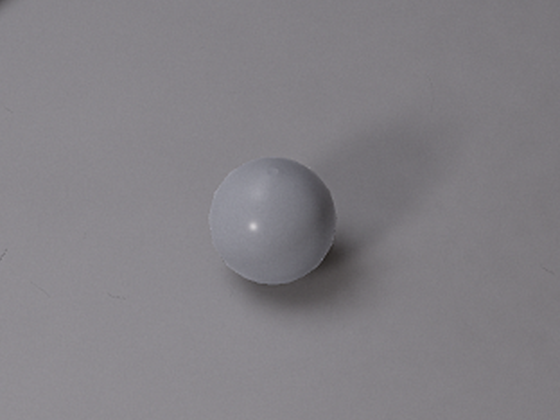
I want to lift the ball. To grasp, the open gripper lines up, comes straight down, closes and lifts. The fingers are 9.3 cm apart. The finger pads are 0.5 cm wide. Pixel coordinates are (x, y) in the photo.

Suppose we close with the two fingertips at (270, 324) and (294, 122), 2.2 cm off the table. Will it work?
Yes
